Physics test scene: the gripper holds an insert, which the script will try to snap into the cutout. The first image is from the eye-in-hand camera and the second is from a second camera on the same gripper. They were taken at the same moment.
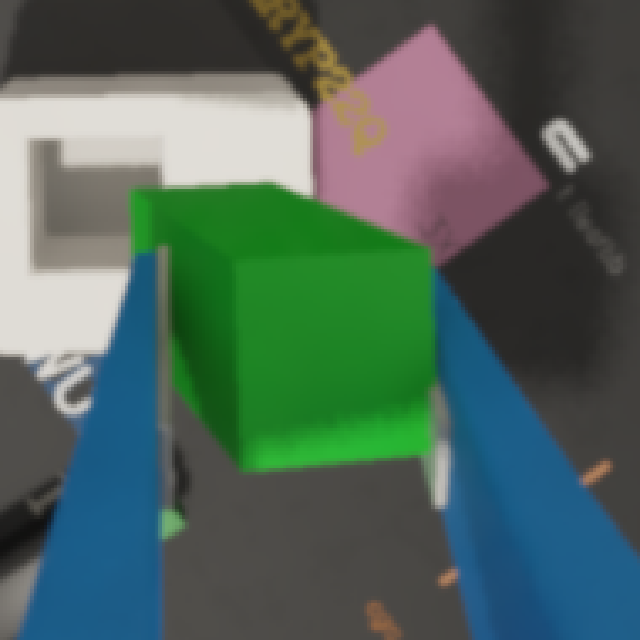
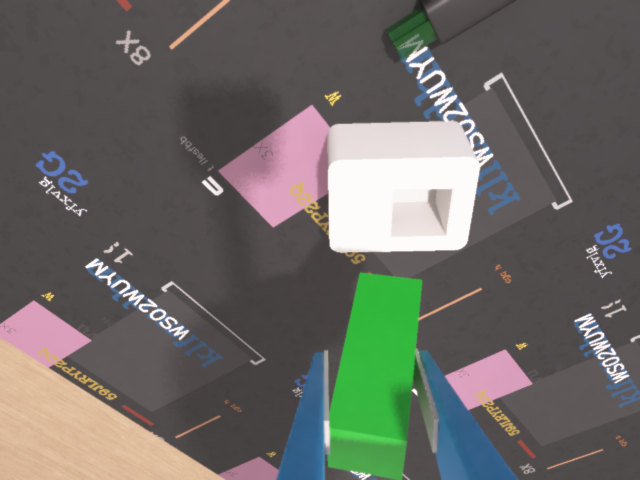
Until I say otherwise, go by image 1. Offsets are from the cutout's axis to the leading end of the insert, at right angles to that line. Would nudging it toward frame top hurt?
Yes
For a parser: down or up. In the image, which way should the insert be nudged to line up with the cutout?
down
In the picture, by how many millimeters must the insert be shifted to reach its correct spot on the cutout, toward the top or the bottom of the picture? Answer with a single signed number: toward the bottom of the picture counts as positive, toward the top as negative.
+2.1 mm
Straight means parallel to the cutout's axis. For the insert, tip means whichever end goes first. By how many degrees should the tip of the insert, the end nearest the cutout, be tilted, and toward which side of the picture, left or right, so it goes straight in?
12° to the right
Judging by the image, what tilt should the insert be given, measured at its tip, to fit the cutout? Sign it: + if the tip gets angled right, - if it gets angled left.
12°
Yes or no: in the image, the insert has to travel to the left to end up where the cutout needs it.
Yes
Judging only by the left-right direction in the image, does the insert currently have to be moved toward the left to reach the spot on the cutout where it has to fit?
Yes
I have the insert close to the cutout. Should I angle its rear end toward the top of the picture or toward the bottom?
Bottom
